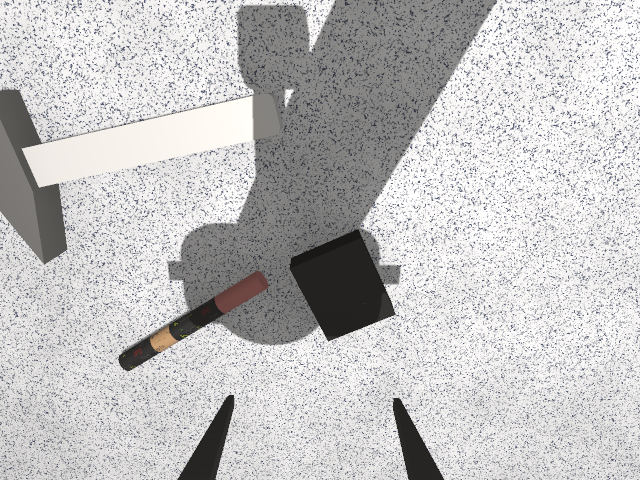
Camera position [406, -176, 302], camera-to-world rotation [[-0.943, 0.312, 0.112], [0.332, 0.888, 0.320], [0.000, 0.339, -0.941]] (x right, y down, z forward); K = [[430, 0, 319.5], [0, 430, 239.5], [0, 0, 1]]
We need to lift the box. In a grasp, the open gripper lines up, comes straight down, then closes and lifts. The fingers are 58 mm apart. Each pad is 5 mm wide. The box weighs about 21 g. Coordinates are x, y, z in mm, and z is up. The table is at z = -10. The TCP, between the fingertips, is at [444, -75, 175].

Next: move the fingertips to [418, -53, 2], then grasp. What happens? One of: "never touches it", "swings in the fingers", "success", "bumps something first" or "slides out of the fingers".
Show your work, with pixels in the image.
Open fingertips: [320, 255] and [396, 256]
Their height above the table: 12 mm
Way in: a finger hits the box at [320, 262].
Answer: bumps something first
